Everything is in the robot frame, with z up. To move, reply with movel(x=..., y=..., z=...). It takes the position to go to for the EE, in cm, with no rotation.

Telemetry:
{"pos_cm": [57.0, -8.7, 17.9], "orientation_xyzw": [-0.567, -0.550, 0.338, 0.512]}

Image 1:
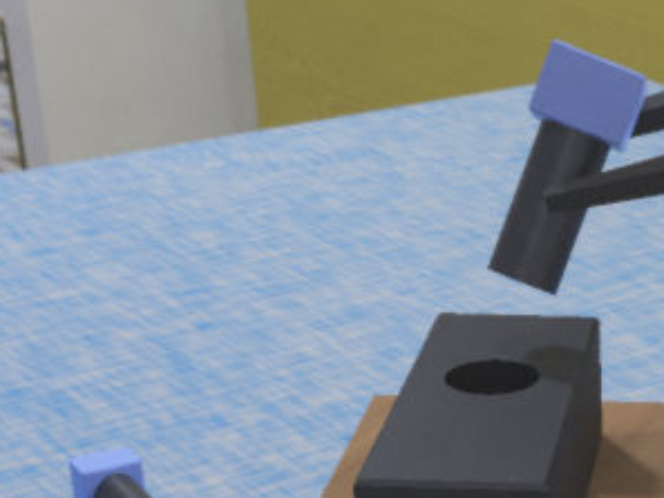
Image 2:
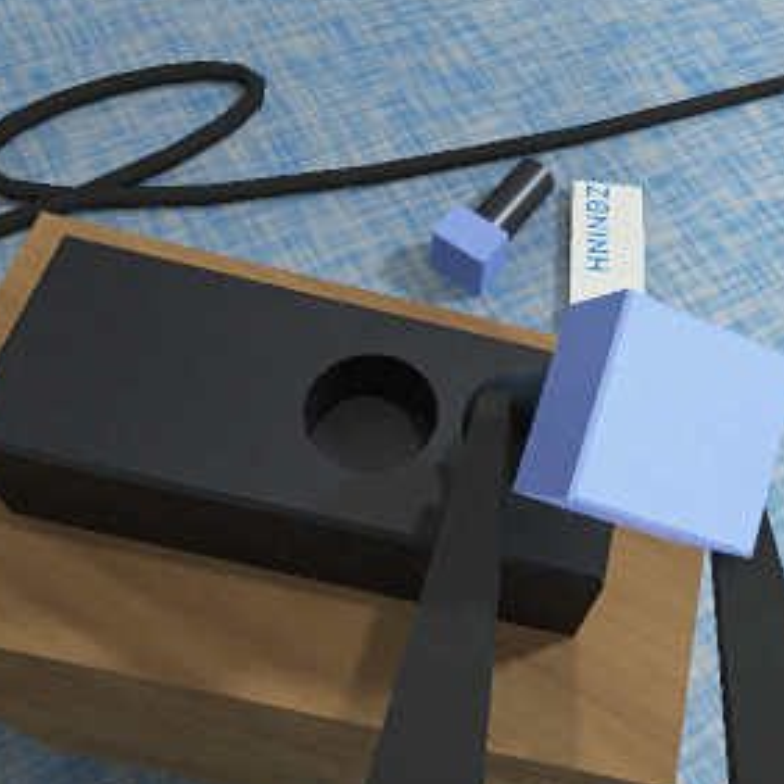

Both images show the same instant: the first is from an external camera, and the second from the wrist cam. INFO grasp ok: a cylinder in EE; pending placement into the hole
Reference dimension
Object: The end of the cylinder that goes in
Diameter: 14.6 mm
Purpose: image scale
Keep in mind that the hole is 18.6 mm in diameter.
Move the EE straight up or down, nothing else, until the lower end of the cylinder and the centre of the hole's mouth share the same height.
movel(x=57.0, y=-8.7, z=16.6)

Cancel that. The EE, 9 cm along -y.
movel(x=57.0, y=-17.7, z=17.9)
